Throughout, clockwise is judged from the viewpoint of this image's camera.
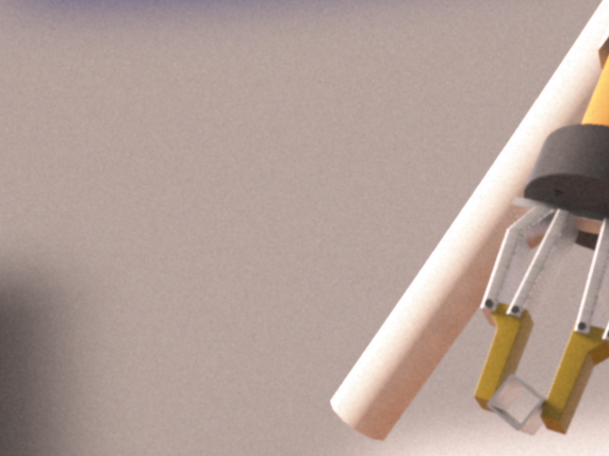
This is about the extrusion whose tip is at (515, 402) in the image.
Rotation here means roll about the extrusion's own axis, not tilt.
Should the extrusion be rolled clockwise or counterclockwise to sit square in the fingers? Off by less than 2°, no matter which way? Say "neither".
Counterclockwise
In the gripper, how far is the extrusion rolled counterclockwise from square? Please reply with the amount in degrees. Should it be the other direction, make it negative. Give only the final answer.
-22
